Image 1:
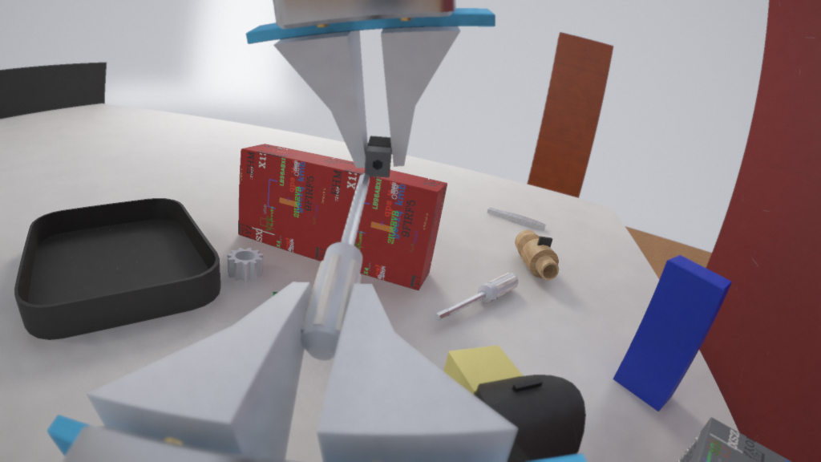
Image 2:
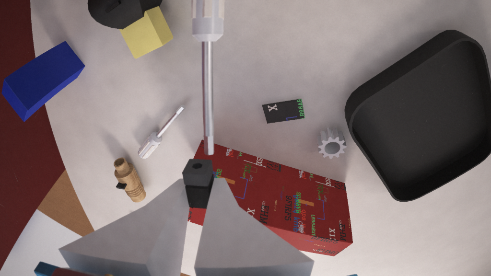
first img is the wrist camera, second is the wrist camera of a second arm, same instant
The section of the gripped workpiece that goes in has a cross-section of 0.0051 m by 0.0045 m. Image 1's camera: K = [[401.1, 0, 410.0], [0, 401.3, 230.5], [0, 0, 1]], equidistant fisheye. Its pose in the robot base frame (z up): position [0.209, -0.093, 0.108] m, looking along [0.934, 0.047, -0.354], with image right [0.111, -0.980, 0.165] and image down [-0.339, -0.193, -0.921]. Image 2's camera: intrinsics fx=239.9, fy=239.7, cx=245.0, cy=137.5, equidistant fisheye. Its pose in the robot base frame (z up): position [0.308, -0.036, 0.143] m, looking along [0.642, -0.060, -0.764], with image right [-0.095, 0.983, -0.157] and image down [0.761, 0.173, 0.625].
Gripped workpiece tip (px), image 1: (365, 177)
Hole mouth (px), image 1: (377, 164)
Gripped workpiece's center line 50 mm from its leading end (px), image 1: (346, 246)
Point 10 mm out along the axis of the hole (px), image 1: (376, 173)
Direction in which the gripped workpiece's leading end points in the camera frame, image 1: [0.04, -0.61, 0.79]
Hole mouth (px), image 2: (197, 165)
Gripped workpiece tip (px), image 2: (209, 153)
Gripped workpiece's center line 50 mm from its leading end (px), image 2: (207, 48)
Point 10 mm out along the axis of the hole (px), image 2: (194, 148)
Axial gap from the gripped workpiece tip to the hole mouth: 4.2 mm
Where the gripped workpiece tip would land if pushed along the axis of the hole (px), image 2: (210, 160)
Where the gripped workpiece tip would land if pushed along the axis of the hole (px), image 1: (365, 173)
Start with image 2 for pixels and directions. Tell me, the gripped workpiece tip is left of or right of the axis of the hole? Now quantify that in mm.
Right, 6.7 mm
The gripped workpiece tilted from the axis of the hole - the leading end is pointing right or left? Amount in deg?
Left, 4°
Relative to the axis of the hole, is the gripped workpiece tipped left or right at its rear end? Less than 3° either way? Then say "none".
Right
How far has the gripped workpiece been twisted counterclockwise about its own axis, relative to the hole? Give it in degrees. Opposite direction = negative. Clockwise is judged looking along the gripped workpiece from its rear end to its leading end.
3
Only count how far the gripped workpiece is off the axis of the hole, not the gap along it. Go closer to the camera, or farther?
Closer.
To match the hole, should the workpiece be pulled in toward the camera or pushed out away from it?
Pulled in
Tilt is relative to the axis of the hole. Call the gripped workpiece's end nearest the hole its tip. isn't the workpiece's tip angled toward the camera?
yes
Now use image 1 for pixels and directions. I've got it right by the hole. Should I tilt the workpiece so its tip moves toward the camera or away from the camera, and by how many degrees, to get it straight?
Tip away from the camera, 6°
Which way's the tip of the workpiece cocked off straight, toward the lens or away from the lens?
Toward
